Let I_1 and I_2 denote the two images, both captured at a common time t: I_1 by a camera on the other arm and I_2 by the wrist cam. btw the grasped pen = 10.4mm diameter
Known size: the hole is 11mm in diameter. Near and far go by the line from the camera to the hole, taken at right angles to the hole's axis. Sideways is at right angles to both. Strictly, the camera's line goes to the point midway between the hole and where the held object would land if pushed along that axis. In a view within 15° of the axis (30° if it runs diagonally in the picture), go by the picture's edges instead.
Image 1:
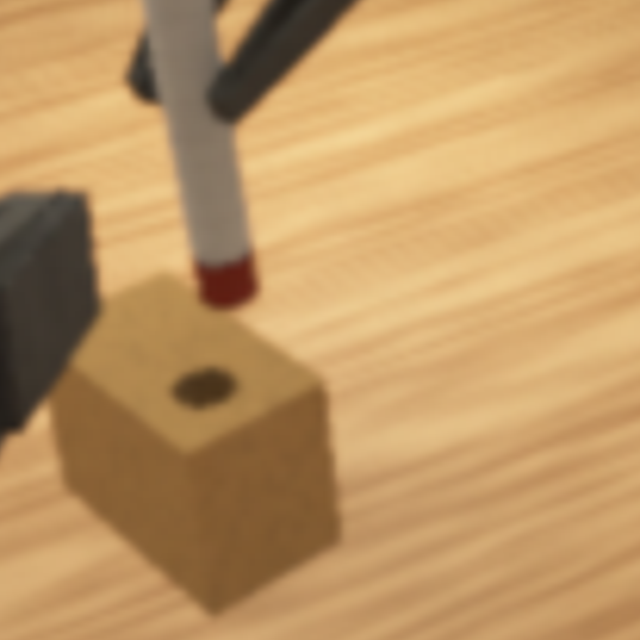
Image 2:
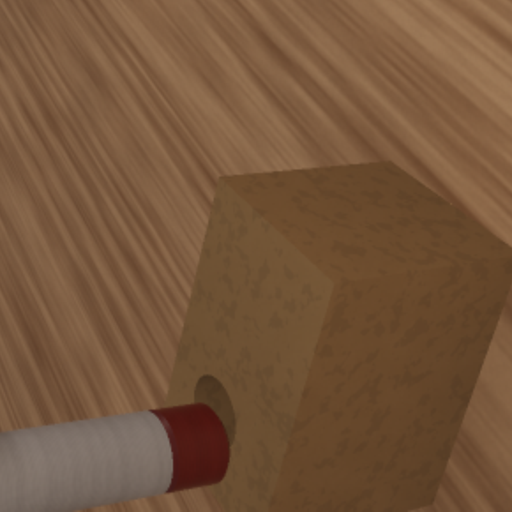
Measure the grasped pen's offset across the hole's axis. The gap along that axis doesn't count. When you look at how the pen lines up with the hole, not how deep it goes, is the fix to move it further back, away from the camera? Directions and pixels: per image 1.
No

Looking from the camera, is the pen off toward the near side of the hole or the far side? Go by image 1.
Far side

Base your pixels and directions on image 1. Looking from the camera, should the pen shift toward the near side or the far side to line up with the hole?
Near side

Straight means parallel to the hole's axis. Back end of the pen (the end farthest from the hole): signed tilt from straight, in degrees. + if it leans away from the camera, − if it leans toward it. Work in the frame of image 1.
2°

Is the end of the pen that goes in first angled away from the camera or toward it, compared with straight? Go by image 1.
toward

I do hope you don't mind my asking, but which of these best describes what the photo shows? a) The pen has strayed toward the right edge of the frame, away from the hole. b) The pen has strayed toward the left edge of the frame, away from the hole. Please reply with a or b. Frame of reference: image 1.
a

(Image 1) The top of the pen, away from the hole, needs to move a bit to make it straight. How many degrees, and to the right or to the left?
2° to the right
